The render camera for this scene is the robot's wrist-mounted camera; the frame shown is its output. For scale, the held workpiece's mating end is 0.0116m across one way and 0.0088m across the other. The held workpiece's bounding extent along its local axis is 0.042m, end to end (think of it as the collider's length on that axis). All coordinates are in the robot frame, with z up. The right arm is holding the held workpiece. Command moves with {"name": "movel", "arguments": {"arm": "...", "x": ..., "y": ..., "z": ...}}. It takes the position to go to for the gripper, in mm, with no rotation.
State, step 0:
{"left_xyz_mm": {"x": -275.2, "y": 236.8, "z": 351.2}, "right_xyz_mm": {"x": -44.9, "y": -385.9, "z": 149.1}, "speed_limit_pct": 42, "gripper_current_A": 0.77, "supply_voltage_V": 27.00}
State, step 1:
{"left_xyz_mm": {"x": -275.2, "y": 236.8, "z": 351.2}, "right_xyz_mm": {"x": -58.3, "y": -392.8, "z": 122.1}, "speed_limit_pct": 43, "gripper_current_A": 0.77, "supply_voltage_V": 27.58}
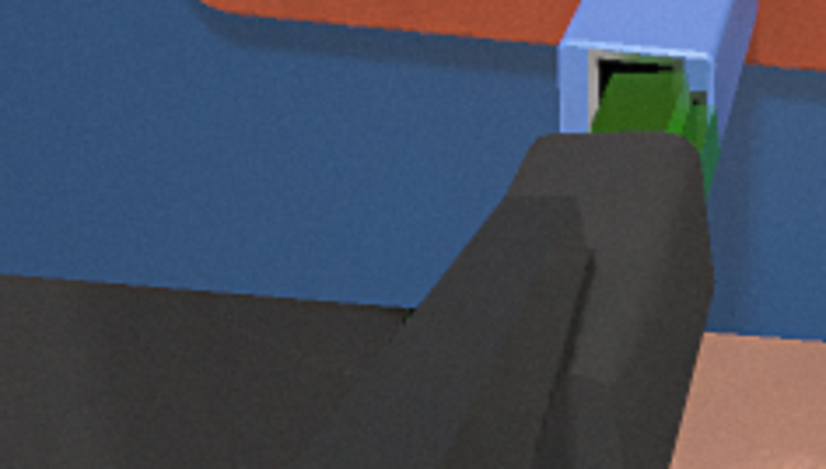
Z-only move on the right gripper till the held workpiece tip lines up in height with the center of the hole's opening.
{"name": "movel", "arguments": {"arm": "right", "x": -58.3, "y": -392.8, "z": 120.8}}
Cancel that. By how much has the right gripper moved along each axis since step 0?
{"x": -13.4, "y": -6.9, "z": -27.0}
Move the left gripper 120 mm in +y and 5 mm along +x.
{"name": "movel", "arguments": {"arm": "left", "x": -270.2, "y": 356.8, "z": 351.2}}
